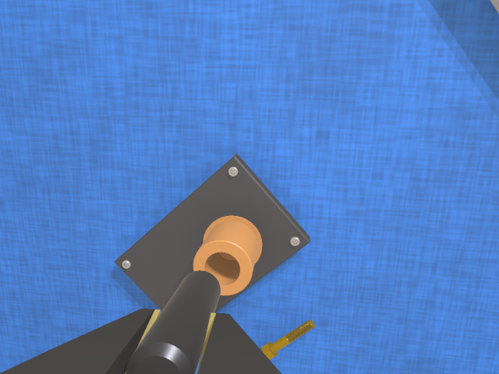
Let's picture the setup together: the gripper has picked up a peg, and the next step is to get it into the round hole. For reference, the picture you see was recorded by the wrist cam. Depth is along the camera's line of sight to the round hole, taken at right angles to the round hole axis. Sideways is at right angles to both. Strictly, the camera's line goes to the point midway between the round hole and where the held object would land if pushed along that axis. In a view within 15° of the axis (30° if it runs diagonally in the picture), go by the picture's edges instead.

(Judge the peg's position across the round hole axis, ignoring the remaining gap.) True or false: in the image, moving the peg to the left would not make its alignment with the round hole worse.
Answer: False
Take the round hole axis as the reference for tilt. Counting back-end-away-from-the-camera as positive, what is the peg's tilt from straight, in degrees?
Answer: -11 degrees
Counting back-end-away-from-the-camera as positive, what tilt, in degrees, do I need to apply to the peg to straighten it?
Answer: 11 degrees
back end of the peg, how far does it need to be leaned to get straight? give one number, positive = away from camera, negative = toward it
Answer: +11°
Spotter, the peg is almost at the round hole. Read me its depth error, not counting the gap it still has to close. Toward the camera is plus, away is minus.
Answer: +2 mm
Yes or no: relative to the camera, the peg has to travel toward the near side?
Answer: No
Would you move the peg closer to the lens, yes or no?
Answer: No
